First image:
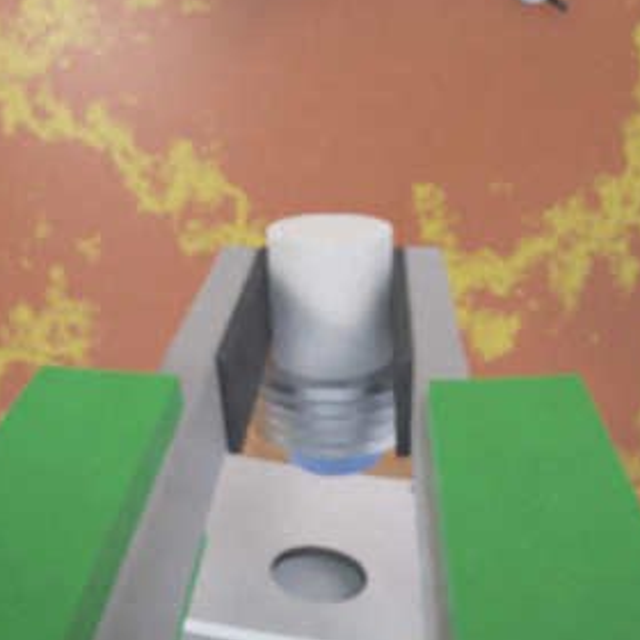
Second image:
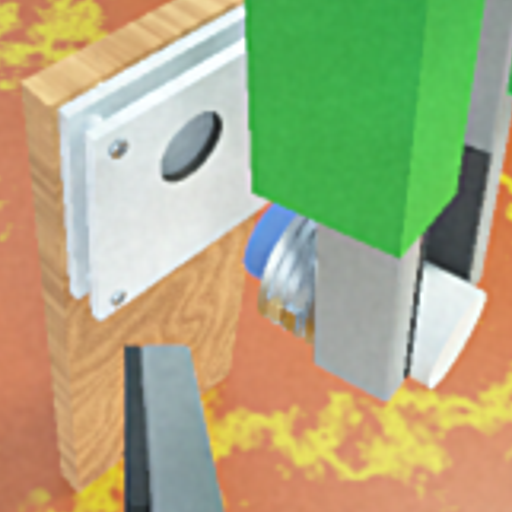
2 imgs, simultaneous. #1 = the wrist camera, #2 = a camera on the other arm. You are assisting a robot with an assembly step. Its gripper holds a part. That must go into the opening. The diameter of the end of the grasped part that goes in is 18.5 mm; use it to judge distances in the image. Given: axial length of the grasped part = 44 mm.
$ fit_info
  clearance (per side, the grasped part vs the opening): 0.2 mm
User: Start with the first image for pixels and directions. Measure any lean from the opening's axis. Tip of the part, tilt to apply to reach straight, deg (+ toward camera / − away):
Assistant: 4°
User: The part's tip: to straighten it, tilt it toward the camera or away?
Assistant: Toward, by 4°.
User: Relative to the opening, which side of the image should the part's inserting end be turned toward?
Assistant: Left
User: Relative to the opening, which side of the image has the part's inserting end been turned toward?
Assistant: Right
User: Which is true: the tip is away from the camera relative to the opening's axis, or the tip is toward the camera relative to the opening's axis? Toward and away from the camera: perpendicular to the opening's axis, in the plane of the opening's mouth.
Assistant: away
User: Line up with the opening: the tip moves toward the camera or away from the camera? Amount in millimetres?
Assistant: 7.7 mm toward
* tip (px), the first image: x=335, y=451
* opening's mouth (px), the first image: x=319, y=573
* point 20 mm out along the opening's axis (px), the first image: x=331, y=490
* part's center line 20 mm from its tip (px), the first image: x=332, y=357
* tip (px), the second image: x=267, y=234
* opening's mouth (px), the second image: x=191, y=147
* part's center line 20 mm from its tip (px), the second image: x=348, y=279
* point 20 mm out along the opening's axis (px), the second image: x=256, y=199
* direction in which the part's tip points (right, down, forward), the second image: [-0.76, -0.45, 0.47]
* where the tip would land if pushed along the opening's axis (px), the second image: x=190, y=170
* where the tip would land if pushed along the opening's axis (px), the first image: x=320, y=550
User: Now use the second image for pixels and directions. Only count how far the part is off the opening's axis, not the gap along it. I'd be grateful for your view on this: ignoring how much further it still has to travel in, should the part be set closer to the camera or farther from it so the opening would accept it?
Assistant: closer
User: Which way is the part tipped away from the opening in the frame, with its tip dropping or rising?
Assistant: dropping
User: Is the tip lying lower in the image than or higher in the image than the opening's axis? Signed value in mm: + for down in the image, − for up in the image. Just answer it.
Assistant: +4.2
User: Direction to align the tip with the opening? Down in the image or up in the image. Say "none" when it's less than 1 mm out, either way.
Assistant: up
